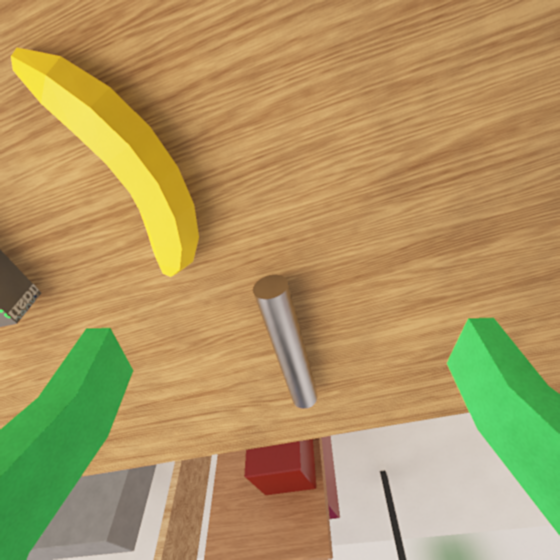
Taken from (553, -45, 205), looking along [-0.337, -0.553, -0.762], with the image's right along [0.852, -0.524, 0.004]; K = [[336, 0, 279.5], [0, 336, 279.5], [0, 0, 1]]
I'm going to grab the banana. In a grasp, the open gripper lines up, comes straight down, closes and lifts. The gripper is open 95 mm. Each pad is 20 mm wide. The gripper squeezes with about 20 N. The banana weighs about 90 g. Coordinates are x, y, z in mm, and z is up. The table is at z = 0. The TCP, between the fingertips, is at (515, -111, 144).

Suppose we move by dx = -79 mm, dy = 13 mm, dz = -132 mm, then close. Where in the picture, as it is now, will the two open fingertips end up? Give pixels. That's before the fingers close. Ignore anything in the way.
(94, 215) and (240, 210)

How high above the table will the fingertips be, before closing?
12 mm

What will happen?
It's held firmly, and lifts cleanly.

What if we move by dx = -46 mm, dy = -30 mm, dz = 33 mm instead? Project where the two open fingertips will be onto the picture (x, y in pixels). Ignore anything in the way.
(57, 537) and (366, 532)
